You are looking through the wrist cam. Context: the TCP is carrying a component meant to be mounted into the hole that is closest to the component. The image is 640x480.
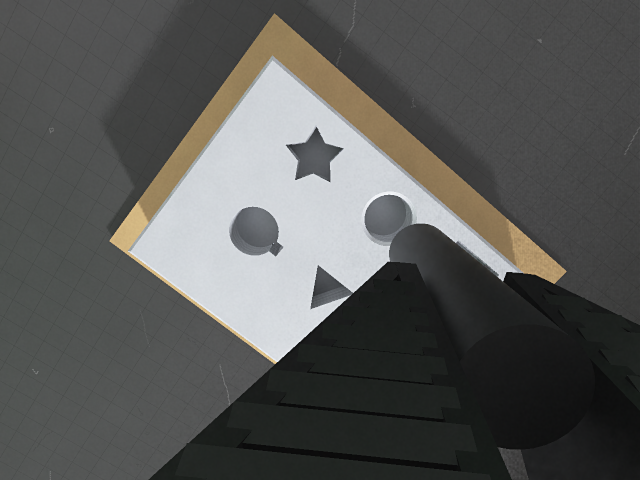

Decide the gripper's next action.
Tilt the component's tail end 2 degrees right, pivoting on its tip. Move the component 3.0 mm left and 3.4 mm up in the image. Then push it straight in.
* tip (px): (419, 253)
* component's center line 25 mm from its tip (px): (445, 287)
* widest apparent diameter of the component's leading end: 62 px
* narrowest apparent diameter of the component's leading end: 58 px
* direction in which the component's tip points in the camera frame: [0.05, -0.22, 0.97]
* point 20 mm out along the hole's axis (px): (400, 231)
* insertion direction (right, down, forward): [0.01, -0.22, 0.98]

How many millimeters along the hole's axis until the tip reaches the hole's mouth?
Unclear from nearly end-on: about 22 to 36 mm. A side view would help.
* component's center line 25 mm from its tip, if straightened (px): (450, 286)
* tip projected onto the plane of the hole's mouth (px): (398, 229)
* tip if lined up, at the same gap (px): (407, 239)
